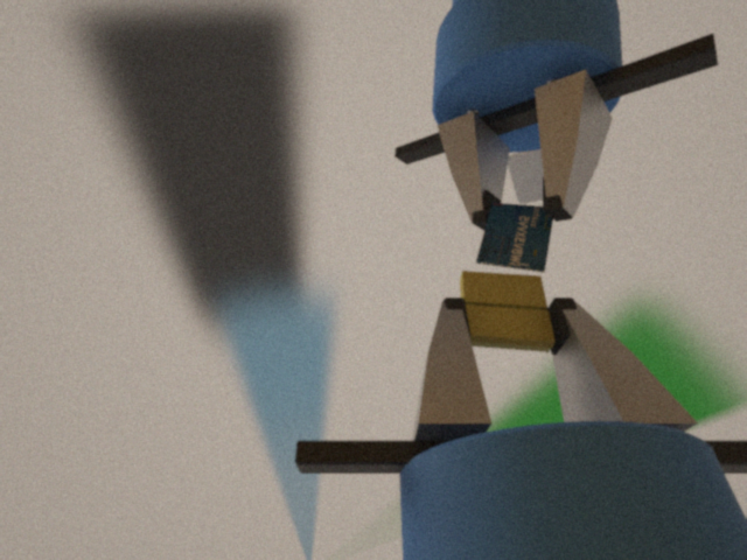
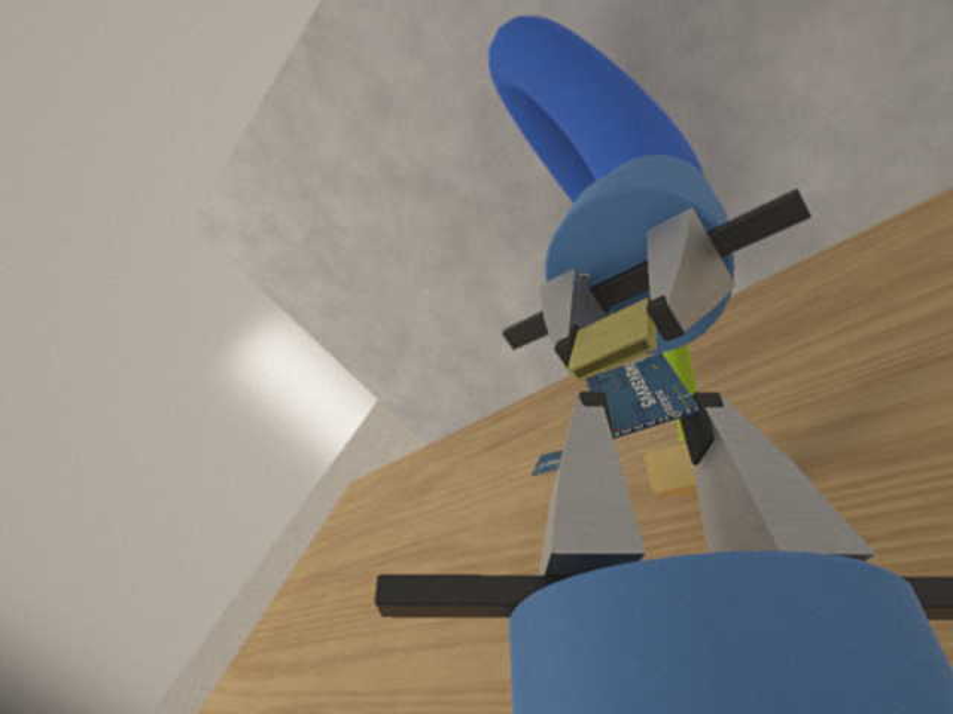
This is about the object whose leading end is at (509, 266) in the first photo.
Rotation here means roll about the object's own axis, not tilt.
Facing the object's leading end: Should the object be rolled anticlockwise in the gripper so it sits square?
yes
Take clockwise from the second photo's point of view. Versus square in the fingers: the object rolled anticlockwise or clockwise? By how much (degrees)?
anticlockwise, 23°
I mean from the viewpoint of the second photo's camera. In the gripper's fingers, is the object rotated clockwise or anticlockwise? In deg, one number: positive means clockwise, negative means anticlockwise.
-23
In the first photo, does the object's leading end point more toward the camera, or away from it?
toward
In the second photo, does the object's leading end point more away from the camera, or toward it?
away
